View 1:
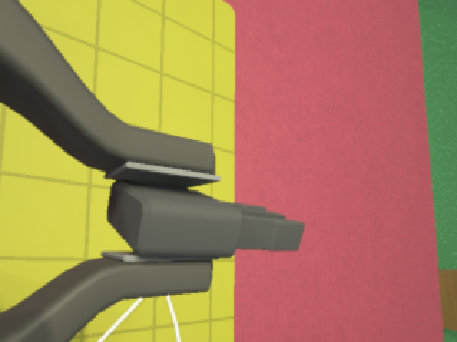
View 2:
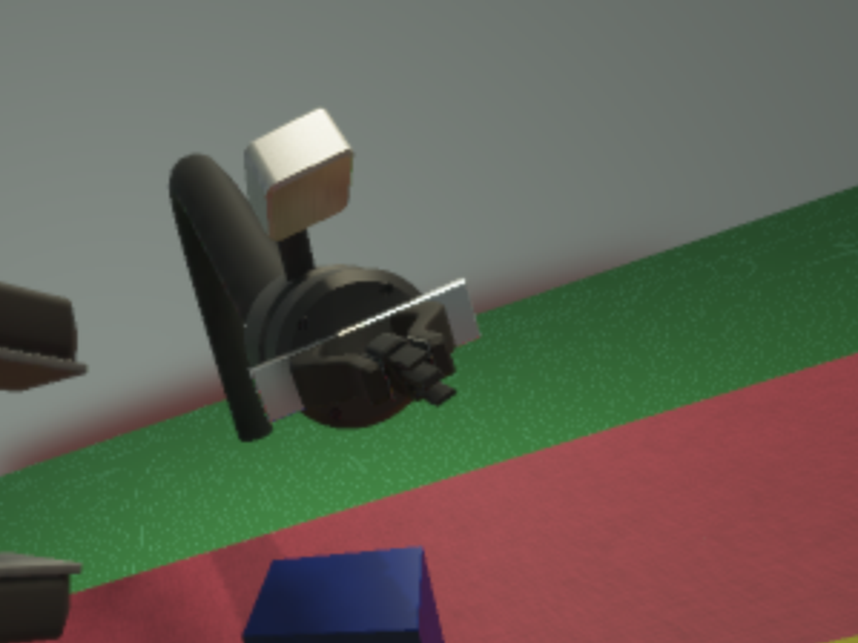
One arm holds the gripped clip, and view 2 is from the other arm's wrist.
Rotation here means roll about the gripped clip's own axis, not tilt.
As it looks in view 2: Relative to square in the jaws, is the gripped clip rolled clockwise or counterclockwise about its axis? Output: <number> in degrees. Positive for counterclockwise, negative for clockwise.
18

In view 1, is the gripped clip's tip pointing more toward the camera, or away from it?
away

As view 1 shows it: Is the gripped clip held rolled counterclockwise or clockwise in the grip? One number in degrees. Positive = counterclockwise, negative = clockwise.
-18
